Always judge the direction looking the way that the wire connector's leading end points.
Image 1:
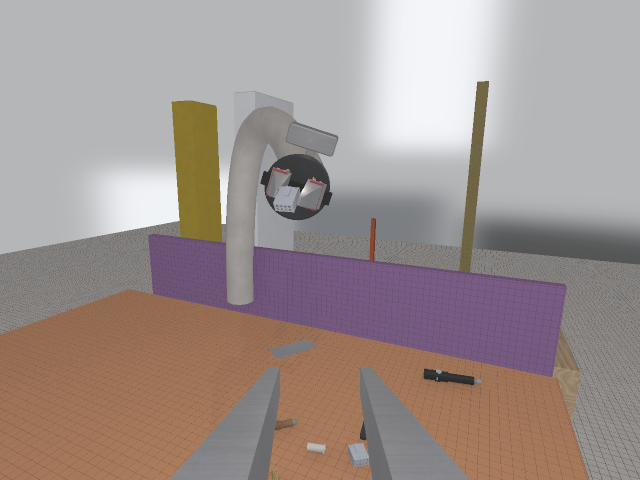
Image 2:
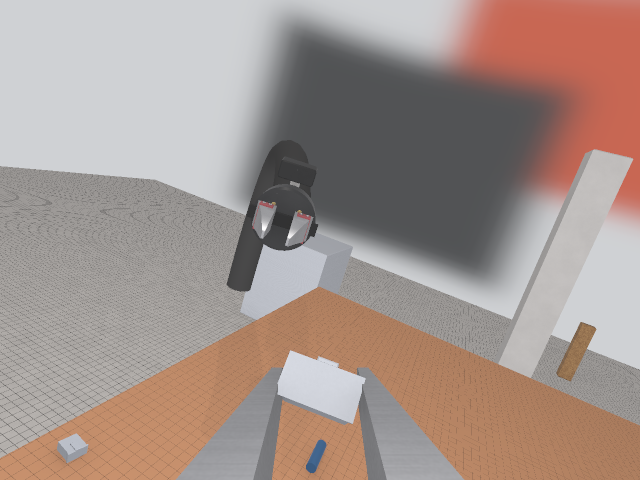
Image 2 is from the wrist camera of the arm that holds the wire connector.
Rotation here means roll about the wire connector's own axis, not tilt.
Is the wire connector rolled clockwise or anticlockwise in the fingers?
clockwise
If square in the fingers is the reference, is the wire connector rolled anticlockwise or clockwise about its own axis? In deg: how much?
clockwise, 20°
